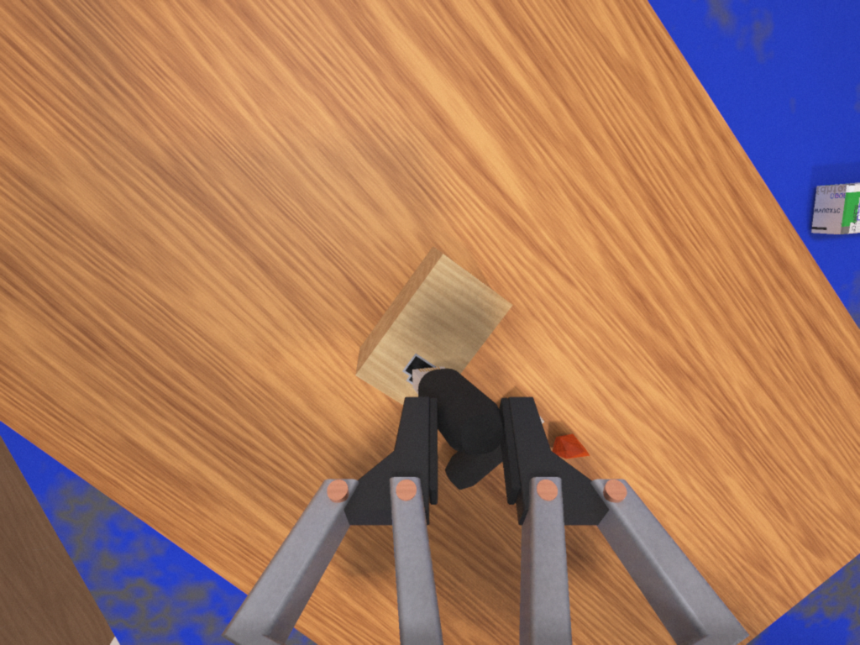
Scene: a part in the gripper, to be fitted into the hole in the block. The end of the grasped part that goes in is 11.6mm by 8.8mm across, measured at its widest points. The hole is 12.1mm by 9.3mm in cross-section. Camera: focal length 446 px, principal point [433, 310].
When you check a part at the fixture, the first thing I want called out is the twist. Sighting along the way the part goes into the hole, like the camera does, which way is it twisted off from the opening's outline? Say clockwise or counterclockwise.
counterclockwise
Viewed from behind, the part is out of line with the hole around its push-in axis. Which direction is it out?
Counterclockwise
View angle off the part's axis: 23°
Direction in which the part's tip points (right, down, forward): [-0.28, -0.15, 0.95]
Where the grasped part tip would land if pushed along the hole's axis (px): [425, 368]
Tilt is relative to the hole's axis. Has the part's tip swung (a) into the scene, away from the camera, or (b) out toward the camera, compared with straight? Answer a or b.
a
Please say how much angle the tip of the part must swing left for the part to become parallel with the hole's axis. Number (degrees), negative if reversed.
-11
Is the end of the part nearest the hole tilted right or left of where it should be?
left
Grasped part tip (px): [428, 376]
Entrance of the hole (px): [423, 371]
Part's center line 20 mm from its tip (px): [445, 395]
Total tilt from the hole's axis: 11°
